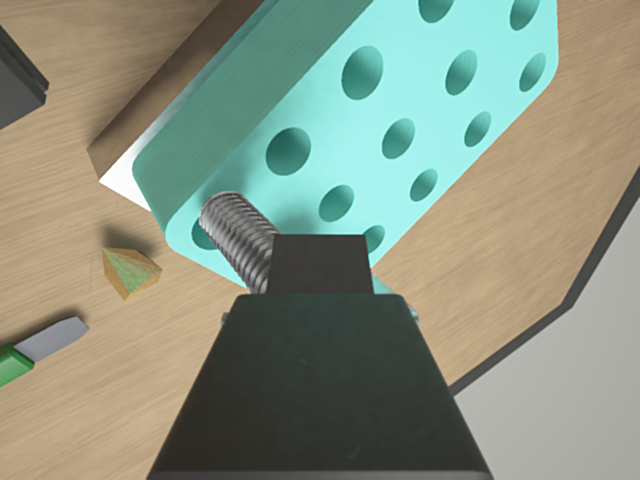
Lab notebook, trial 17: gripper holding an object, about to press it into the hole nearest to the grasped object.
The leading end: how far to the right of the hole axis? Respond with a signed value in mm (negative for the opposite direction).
5.7
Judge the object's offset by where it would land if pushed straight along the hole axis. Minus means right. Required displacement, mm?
5.7 mm
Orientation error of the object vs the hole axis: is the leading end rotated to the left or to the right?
left
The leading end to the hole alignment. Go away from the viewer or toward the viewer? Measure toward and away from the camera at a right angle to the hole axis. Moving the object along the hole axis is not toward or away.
away
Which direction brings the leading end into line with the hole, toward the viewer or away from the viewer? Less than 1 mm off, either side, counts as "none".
away
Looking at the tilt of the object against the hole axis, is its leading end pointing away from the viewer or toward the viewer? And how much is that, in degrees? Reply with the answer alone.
2.2° away
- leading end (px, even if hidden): (224, 213)
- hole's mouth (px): (216, 229)
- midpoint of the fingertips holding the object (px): (319, 313)
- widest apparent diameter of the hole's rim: 53 px
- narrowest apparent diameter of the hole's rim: 40 px
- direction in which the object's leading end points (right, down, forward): [-0.56, -0.50, 0.66]
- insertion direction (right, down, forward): [-0.54, -0.55, 0.64]
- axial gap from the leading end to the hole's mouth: 5.4 mm
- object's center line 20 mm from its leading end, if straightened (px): (247, 243)
